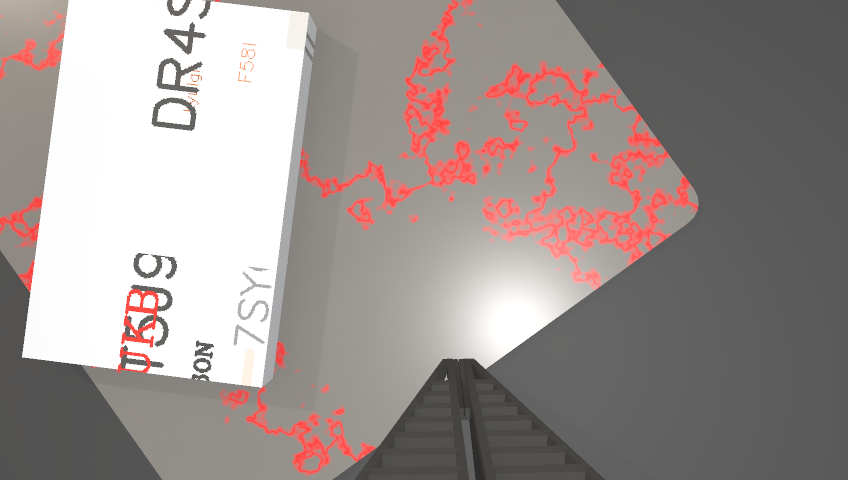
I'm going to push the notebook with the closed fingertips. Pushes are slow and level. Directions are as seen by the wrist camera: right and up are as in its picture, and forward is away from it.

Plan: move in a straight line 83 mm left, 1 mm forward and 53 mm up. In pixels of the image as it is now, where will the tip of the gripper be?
[231, 218]

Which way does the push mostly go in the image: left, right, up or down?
left

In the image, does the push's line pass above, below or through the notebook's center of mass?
Through it

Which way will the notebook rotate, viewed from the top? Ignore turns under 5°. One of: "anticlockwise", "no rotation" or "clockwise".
no rotation
